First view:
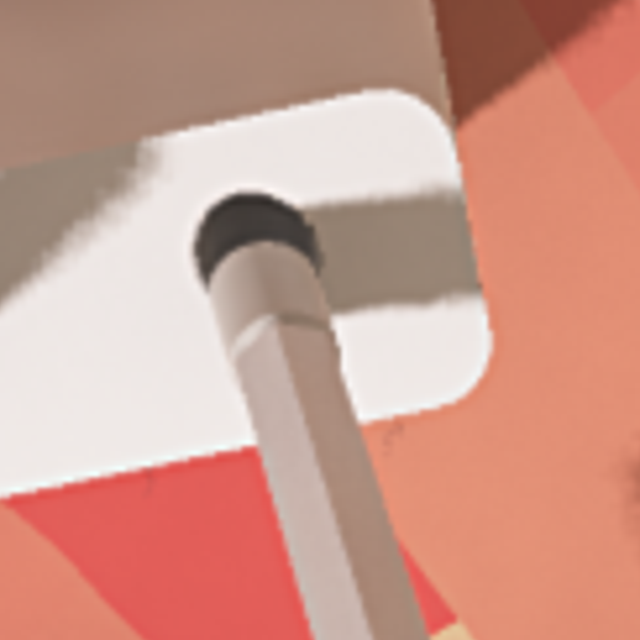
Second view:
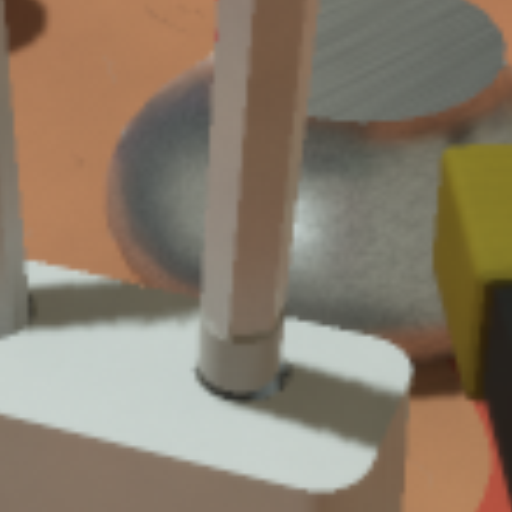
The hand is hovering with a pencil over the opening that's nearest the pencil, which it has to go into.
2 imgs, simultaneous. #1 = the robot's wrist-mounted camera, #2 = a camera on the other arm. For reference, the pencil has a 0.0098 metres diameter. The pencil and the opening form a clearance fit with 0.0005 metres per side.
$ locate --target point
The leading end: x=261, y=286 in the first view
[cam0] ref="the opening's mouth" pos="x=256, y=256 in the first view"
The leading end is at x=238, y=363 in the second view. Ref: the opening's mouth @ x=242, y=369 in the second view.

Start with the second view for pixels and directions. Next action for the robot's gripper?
Swing the pencil's back end 3° to the left and 15° away from the viewer, pivoting on its leading end. Shift the pencil 0.5 mm to the right and 1.6 mm away from the viewer. Then push it straight in.
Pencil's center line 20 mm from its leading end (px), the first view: x=308, y=437
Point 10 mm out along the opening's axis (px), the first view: x=256, y=308
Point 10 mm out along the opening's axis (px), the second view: x=242, y=303
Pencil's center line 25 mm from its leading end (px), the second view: x=249, y=227
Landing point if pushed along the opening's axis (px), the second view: x=238, y=378
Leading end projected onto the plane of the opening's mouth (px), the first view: x=261, y=274
